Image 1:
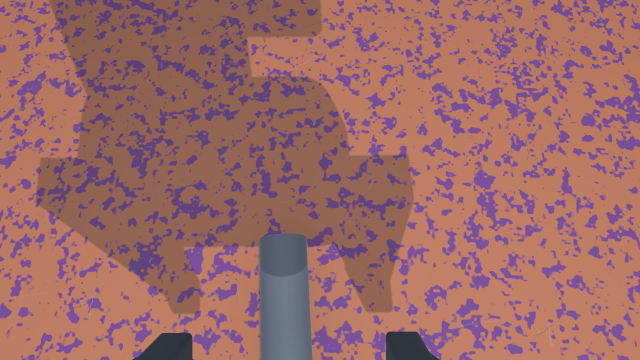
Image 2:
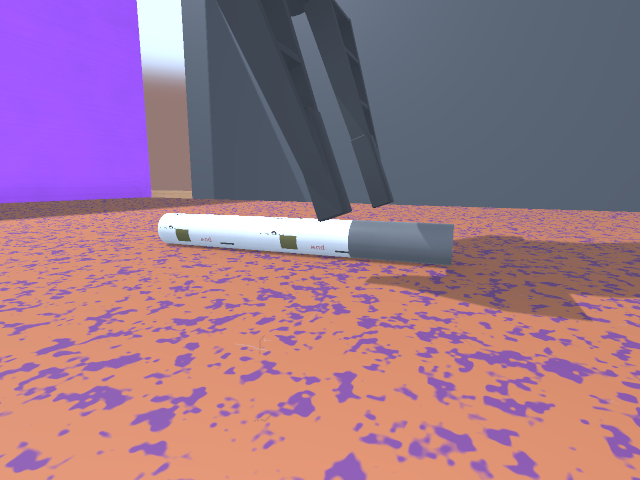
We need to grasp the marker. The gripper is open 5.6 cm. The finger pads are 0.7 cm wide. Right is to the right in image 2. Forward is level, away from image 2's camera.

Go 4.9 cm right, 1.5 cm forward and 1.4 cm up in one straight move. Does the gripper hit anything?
No.
